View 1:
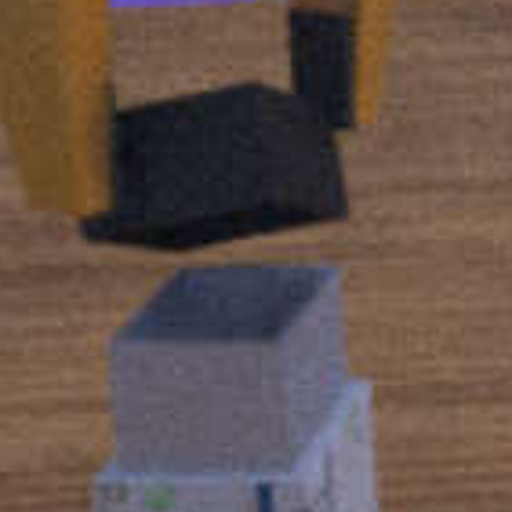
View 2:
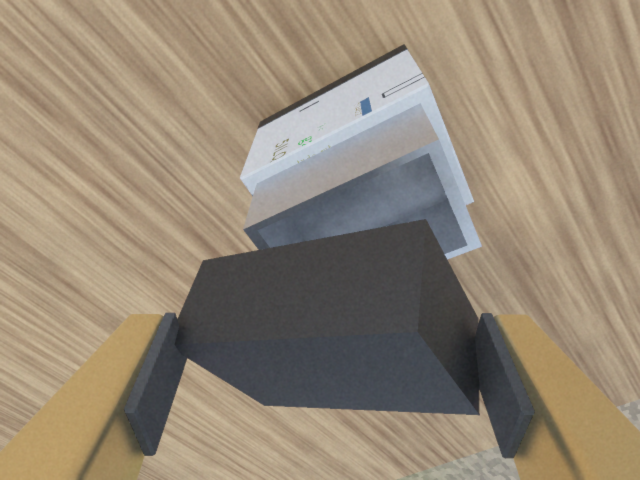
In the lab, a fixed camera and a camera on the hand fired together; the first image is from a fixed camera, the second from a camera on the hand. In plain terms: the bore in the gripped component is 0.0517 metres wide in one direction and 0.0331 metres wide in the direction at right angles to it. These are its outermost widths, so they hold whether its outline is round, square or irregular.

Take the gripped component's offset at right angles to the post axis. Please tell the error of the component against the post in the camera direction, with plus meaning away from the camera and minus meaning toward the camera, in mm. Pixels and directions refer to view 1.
+9 mm

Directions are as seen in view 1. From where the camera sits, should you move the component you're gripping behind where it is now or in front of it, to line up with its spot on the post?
In front

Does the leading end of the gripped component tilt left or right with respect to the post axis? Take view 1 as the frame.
right

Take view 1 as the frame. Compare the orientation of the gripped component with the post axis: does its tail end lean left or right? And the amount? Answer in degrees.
6 degrees left

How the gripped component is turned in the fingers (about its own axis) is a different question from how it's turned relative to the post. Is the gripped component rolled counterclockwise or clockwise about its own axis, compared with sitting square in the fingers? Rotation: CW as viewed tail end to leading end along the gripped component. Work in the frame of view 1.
counterclockwise

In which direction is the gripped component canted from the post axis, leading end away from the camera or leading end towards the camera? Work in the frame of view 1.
towards

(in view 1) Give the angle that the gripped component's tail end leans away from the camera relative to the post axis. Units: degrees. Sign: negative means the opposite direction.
20

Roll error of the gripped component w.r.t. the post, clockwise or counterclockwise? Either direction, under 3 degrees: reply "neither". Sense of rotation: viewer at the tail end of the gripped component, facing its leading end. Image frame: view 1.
neither
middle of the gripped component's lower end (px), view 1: (223, 229)
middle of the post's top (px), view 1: (228, 302)
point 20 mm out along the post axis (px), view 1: (221, 196)
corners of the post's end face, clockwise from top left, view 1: (180, 266), (340, 264), (282, 342), (107, 343)
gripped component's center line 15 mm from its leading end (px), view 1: (209, 151)
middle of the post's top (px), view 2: (363, 238)
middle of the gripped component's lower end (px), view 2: (337, 287)
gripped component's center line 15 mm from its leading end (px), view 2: (325, 347)
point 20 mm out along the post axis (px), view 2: (368, 292)
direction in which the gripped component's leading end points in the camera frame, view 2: [0.20, -0.79, 0.58]
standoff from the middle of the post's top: 12 mm
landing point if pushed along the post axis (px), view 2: (337, 257)
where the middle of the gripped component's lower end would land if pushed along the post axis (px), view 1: (227, 289)
